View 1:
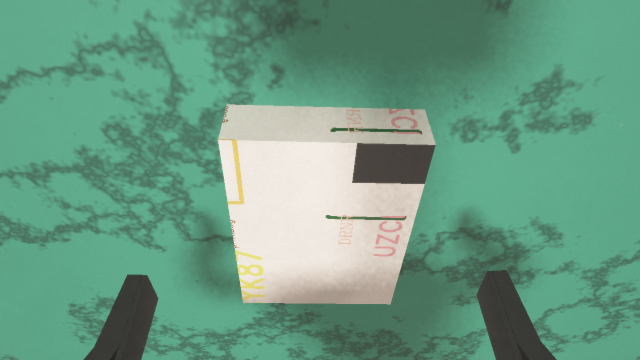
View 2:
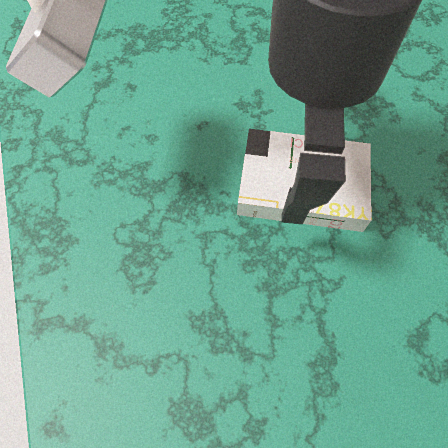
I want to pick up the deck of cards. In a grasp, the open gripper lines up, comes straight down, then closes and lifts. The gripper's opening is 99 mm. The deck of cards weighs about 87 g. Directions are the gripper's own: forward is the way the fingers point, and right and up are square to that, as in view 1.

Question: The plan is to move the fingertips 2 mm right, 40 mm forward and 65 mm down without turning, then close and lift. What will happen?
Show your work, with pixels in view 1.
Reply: Open fingertips: (215, 288) and (426, 286)
Their height above the table: 7 mm
Way in: clear.
The fingers overlap it by 12 mm from their tips.
They only catch its edge, so the first finger pushes it aside.
Answer: A finger catches its edge, and pushes it aside.

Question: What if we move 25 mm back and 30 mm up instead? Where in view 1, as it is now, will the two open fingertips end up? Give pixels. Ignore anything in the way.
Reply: (86, 310) and (547, 305)

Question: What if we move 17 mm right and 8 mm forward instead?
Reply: (213, 263) and (527, 260)

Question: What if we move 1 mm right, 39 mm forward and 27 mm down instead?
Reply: (196, 241) and (439, 238)

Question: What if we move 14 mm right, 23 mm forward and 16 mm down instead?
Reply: (219, 255) and (489, 252)
